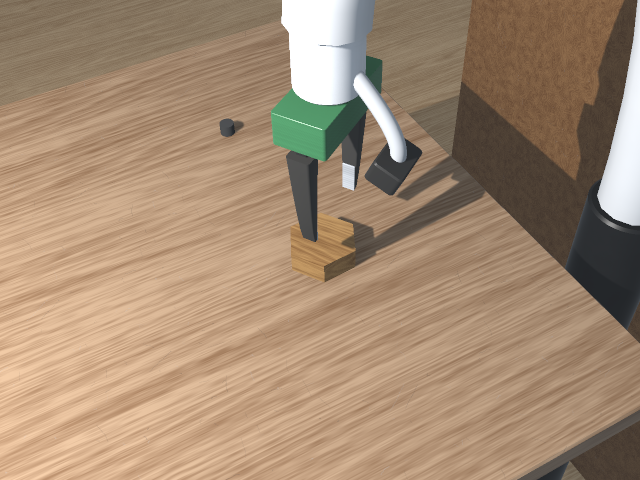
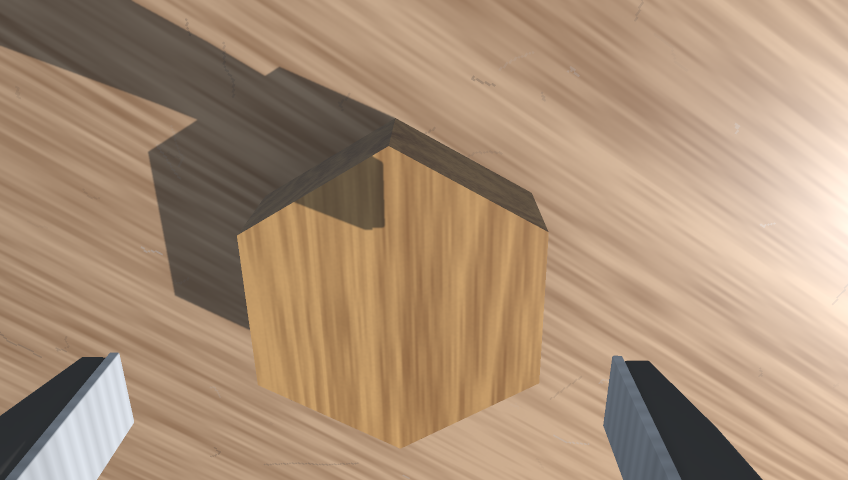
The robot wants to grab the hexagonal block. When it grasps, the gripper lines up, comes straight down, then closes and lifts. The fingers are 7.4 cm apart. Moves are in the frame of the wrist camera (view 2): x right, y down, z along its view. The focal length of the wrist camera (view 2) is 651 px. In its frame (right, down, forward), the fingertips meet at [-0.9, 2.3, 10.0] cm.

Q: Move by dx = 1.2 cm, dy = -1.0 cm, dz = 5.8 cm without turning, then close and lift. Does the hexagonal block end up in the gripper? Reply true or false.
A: false

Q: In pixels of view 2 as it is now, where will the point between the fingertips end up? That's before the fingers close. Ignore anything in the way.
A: [436, 295]

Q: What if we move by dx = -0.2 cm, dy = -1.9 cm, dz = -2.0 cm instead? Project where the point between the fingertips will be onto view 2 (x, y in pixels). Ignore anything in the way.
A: [337, 275]
